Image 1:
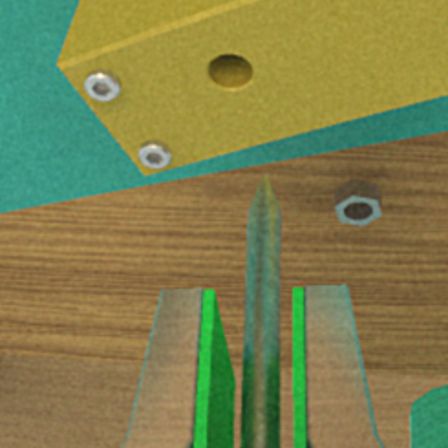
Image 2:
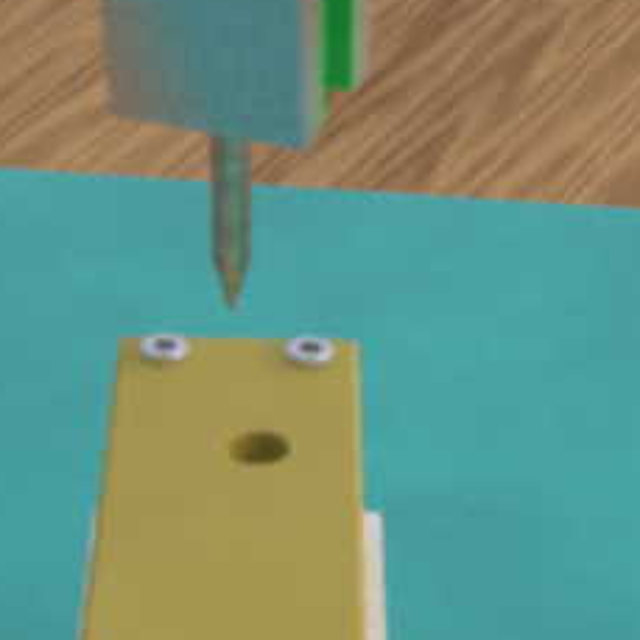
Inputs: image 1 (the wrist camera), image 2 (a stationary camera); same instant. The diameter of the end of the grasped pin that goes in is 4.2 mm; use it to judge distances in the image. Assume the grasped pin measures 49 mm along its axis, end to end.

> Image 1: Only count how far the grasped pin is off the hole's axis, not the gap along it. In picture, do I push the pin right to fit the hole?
No
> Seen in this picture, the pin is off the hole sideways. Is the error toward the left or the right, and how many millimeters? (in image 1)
Toward the right, 6 mm
